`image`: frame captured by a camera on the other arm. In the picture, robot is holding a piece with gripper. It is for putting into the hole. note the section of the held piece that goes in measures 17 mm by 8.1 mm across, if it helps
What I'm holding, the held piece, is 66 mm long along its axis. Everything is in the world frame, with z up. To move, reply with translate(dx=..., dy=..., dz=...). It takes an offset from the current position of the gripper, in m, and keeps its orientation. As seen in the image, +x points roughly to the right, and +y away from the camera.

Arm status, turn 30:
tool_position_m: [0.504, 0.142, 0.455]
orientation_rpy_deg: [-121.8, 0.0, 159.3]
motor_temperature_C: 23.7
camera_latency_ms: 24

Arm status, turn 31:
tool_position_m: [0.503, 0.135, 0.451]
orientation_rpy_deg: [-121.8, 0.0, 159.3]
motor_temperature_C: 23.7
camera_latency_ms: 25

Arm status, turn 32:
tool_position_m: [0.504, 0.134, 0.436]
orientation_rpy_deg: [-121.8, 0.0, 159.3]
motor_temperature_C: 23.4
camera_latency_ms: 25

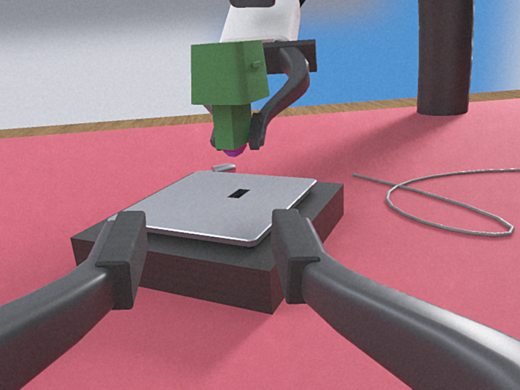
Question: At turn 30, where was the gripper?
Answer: [0.504, 0.142, 0.455]
